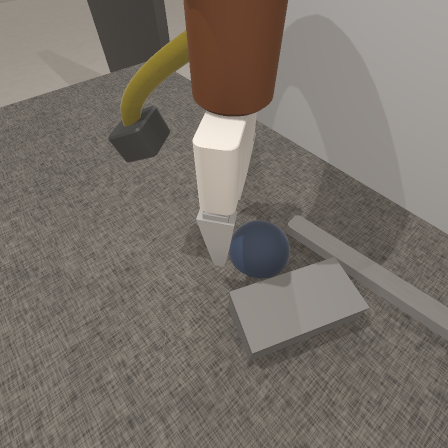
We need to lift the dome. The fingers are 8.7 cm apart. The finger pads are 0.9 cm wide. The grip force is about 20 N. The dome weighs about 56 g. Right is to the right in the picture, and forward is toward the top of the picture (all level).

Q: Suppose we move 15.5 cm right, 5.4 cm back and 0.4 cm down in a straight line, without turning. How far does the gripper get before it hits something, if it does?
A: About 4.3 cm
